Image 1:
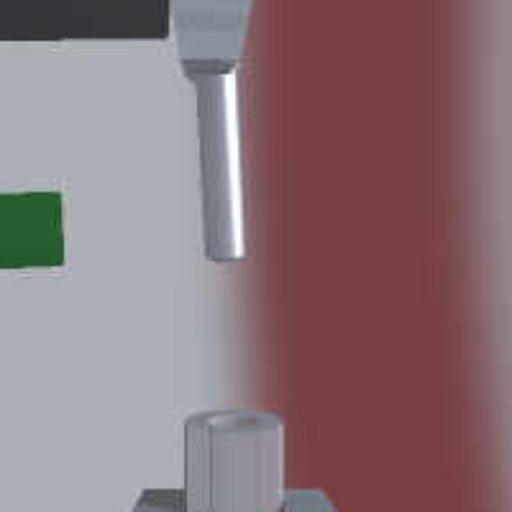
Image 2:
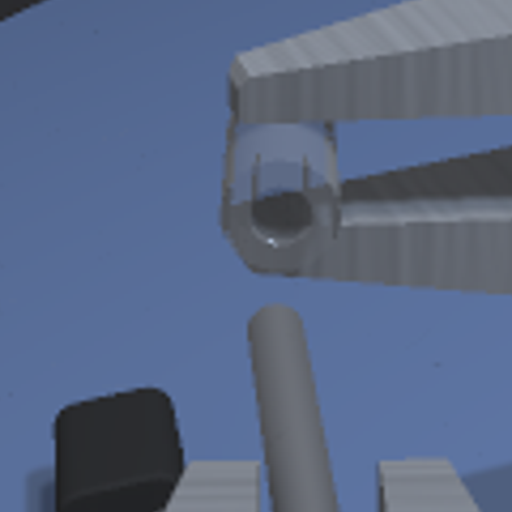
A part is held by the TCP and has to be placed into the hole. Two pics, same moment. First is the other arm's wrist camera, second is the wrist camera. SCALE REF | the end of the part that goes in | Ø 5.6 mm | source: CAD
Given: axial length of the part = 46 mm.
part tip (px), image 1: (225, 259)
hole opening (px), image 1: (233, 421)
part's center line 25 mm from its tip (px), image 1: (216, 78)
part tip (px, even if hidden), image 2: (274, 325)
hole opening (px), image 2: (280, 216)
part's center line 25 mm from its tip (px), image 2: (300, 482)
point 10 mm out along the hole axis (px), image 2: (280, 257)
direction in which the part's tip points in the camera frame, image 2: [-0.11, -0.34, 0.93]
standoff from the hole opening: 22.3 mm
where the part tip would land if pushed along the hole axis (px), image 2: (276, 225)
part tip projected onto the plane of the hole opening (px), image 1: (225, 420)
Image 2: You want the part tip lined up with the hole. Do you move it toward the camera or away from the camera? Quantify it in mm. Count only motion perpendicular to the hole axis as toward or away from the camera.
toward, 1.1 mm
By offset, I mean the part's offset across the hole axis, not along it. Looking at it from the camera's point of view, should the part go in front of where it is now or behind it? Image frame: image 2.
front
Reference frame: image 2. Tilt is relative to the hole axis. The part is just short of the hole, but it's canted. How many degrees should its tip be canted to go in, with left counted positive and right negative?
-6°
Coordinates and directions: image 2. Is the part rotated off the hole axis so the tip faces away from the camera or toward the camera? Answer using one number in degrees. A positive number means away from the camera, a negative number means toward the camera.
-3
